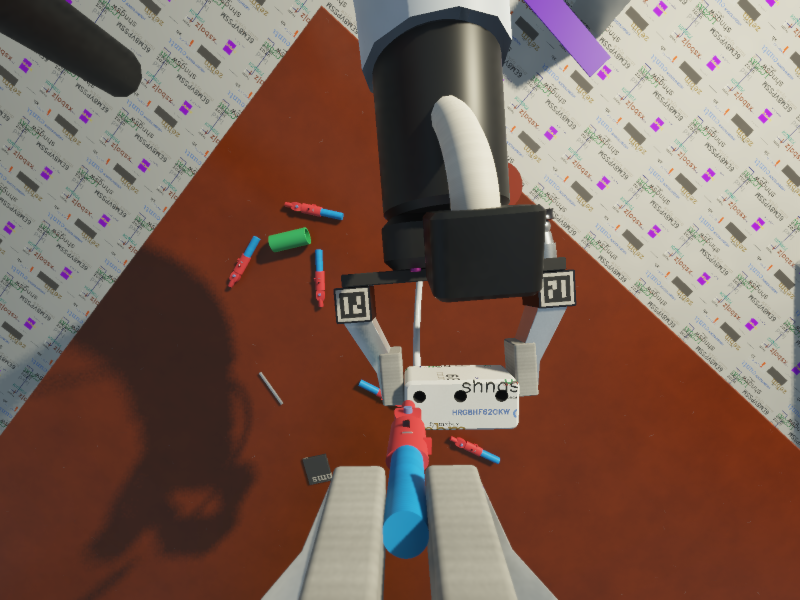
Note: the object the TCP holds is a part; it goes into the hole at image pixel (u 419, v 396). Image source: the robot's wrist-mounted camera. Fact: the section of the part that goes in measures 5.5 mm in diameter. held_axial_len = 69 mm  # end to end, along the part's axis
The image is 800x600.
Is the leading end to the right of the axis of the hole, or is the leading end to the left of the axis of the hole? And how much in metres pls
left, 0.0050 m

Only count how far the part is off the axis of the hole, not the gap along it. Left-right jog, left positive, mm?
-5.0 mm

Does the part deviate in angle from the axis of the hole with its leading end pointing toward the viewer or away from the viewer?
away

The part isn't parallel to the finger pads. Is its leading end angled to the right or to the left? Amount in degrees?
right, 2°

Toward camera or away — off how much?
4.8 mm toward the camera.
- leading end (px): (408, 406)
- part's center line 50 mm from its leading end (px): (406, 476)
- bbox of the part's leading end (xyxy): [401, 399, 415, 413]
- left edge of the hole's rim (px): (413, 397)
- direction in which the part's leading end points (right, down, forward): [0.04, 0.02, 1.00]
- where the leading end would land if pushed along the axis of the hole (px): (408, 387)
